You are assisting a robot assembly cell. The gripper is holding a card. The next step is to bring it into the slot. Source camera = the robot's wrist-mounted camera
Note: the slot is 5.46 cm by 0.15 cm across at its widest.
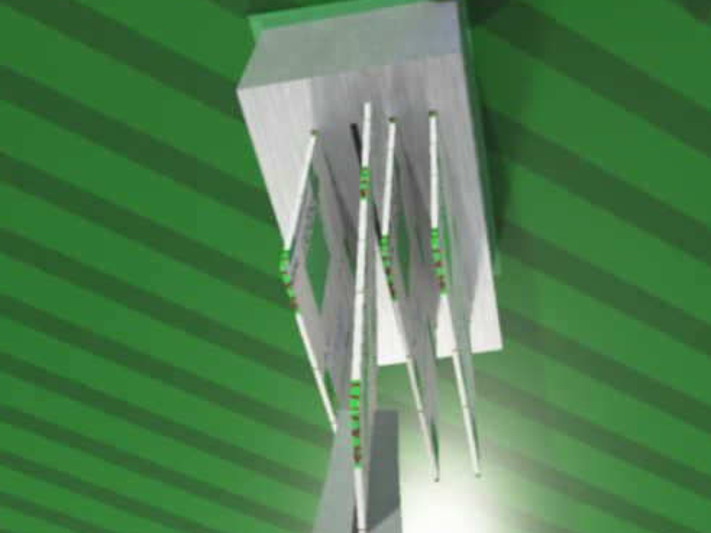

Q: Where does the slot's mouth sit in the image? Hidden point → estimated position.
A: [379, 238]
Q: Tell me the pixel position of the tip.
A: [372, 227]
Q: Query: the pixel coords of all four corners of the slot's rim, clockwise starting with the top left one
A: [350, 127], [357, 126], [404, 330], [398, 330]
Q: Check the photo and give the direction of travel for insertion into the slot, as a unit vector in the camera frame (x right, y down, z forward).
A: [0.00, -0.65, 0.76]
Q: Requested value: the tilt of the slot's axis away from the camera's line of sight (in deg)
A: 31°
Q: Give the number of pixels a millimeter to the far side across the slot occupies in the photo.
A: 3.8
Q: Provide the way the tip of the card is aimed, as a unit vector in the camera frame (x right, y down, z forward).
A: [-0.04, -0.66, 0.75]
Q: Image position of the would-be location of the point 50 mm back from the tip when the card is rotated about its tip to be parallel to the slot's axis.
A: [358, 379]
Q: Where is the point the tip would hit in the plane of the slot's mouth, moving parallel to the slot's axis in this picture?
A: [374, 206]
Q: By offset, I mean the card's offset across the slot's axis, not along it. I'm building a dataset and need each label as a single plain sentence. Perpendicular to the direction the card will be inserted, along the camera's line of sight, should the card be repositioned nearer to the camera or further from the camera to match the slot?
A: It should be repositioned further from the camera.
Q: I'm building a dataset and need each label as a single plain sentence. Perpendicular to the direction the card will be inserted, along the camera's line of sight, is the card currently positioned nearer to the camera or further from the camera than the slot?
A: It is positioned nearer to the camera.
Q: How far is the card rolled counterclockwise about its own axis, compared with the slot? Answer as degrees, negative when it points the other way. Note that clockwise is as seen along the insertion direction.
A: -10
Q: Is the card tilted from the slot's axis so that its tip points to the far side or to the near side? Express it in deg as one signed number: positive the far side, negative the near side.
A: -1
